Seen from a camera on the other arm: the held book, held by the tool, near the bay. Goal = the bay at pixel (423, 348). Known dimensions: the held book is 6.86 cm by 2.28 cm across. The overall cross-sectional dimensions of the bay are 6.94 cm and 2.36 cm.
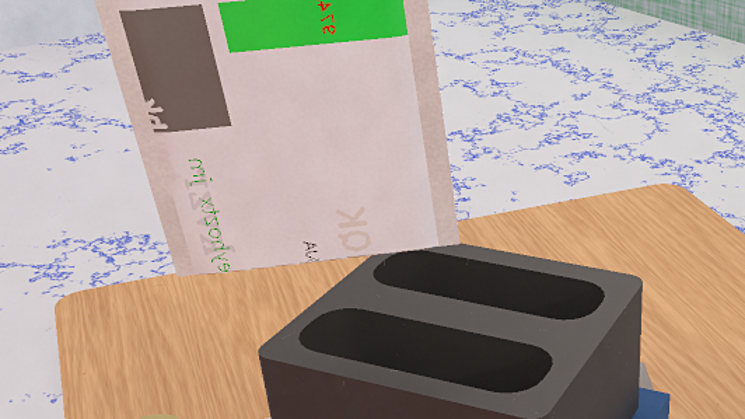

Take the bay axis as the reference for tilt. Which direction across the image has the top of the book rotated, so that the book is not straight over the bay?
Left

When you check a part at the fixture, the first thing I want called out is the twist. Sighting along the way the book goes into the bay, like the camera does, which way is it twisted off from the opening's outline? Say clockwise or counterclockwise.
counterclockwise

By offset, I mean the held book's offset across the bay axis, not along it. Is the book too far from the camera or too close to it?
Too far from the camera, by 10.8 mm.

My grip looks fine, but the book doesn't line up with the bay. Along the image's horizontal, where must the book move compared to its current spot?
To the right of it.
